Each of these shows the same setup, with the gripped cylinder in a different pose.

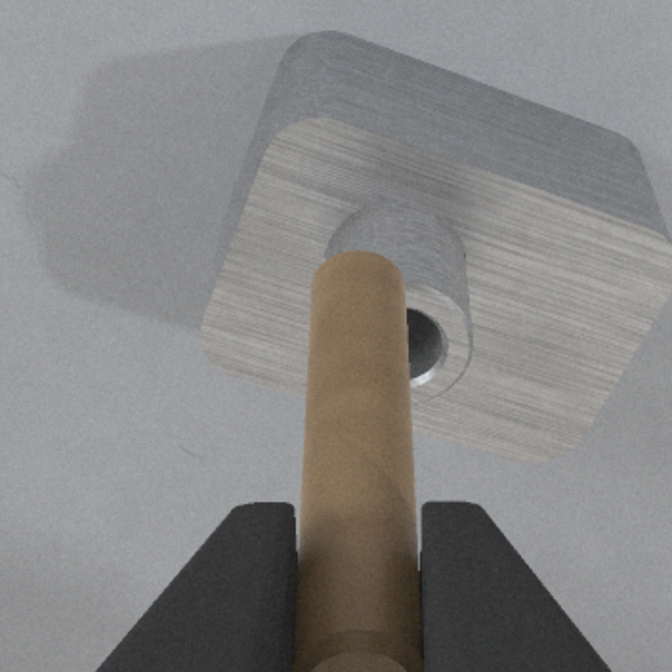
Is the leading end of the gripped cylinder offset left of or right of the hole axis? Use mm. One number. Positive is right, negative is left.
-3.0
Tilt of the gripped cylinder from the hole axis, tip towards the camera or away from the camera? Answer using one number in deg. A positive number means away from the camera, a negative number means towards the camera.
-3
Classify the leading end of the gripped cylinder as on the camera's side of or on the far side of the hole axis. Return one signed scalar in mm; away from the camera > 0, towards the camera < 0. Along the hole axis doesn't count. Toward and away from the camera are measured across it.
-11.7

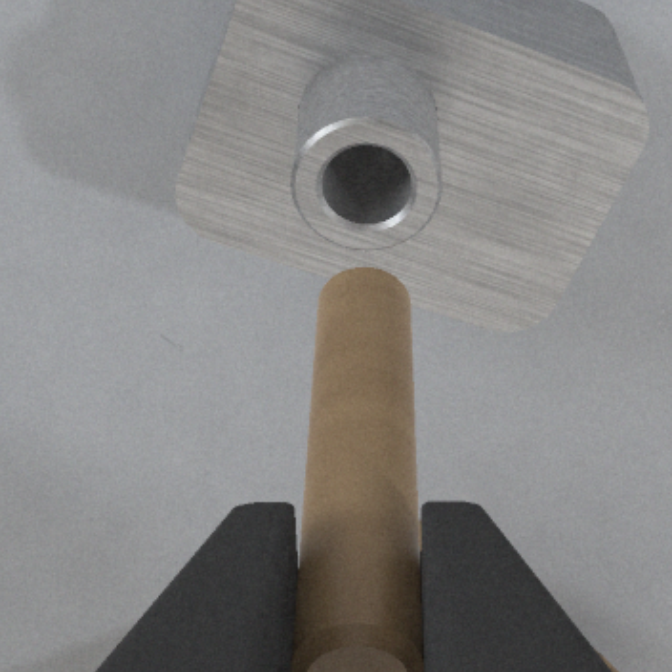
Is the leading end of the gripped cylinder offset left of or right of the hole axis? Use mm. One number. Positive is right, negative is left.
0.0
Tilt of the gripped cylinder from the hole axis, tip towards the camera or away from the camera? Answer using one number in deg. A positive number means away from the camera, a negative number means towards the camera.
0
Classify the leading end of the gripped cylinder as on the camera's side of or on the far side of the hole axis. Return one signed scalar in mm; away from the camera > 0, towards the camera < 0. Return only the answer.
0.0

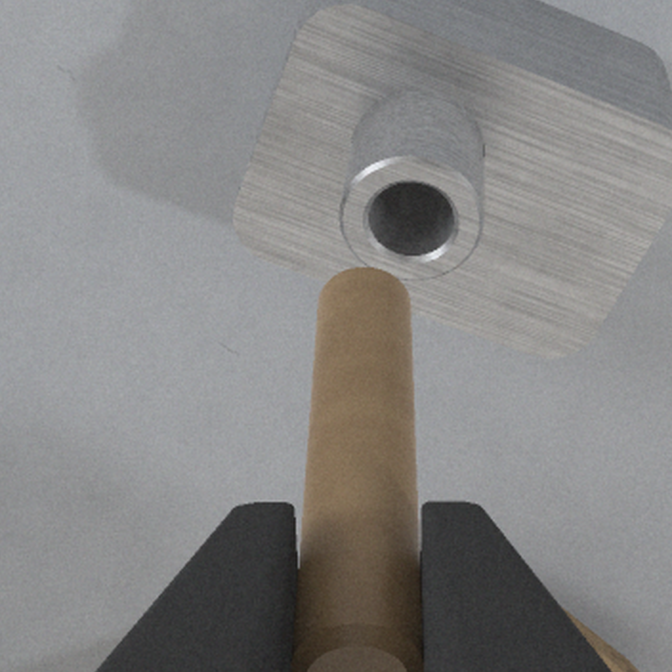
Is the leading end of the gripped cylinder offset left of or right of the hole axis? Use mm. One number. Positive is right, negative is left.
-2.9
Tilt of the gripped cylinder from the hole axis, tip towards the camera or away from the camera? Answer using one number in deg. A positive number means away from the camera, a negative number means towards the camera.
1
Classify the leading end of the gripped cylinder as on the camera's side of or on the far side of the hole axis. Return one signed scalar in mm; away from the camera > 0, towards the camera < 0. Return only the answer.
-4.7

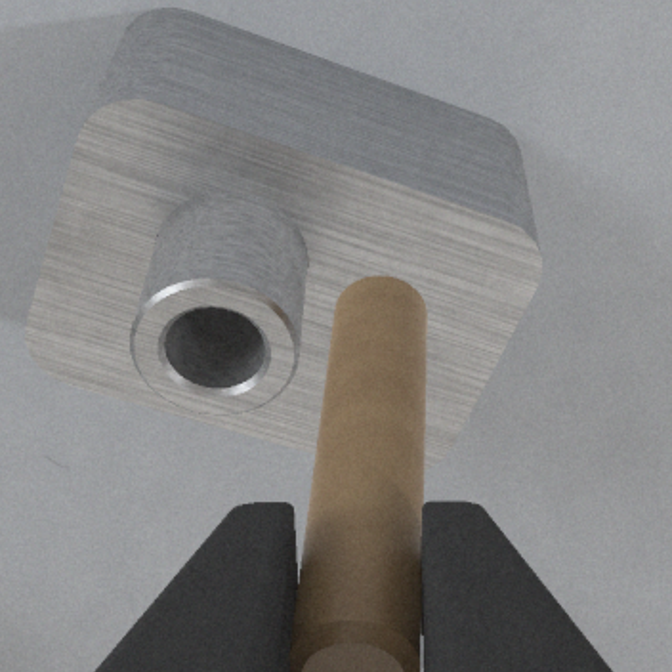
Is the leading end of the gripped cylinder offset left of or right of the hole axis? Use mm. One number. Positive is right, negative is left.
11.8
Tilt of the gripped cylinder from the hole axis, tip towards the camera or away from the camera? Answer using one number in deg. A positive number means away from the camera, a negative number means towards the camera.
1
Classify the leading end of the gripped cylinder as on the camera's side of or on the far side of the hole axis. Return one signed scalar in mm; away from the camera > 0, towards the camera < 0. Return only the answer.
-5.8
